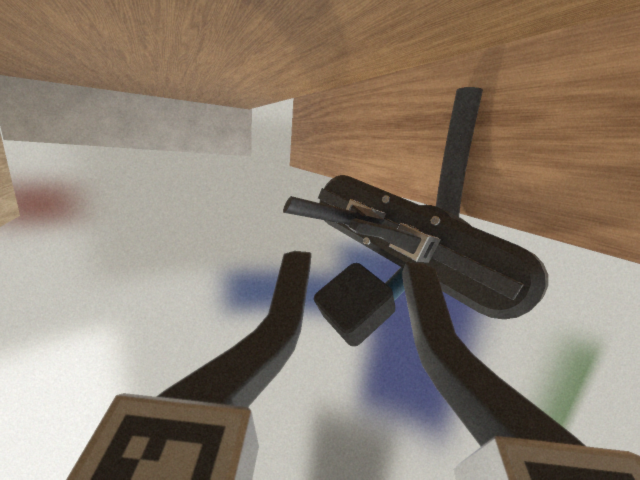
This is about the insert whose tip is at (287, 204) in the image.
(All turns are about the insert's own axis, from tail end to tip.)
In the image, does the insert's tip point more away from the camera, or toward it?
toward
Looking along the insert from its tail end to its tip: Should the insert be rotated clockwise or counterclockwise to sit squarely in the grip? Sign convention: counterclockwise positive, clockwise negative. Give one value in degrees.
-10
